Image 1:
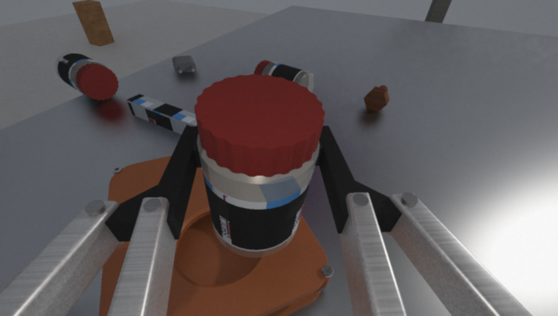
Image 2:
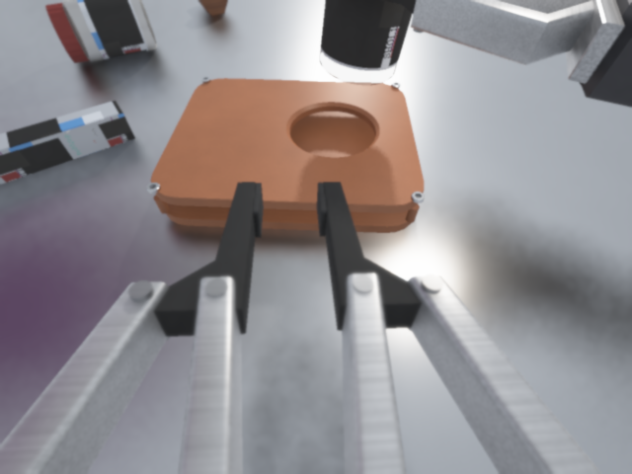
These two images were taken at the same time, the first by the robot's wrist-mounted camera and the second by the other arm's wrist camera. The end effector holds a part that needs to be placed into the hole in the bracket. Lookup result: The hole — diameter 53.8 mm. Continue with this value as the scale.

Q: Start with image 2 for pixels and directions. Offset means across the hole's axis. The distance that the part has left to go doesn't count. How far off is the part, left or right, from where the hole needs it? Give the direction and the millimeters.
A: 11 mm right
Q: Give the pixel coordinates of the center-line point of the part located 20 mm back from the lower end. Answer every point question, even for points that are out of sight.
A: (364, 30)
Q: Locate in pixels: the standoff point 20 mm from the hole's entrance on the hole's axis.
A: (334, 96)
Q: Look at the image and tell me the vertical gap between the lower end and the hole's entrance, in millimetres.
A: 27
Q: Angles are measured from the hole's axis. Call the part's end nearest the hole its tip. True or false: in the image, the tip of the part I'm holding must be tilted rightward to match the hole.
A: True
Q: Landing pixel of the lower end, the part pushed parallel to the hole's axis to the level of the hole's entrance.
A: (352, 109)
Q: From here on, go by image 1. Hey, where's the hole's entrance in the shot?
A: (219, 239)
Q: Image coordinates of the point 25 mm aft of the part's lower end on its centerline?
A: (257, 189)
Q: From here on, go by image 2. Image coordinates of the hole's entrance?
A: (332, 127)
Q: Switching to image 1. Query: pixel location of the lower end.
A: (256, 218)
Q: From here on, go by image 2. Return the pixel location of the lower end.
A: (356, 67)
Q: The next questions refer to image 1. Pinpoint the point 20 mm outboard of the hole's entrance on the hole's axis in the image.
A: (215, 220)
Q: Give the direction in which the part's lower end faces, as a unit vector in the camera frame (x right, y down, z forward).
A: [-0.09, 0.68, 0.73]
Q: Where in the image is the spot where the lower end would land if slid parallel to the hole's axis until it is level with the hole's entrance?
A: (256, 245)
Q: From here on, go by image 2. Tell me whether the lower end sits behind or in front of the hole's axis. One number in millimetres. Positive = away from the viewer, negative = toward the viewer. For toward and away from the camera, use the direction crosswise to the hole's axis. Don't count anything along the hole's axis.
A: 21
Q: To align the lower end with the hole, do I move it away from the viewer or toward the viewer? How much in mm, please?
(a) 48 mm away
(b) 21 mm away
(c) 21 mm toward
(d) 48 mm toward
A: c
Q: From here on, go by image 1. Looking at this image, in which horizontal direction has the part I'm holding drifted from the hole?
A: To the right.
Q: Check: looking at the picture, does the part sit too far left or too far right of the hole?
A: Too far right
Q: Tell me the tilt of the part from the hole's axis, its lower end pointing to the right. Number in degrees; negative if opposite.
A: -1.7
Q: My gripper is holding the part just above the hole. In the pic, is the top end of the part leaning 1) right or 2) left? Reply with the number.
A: 1
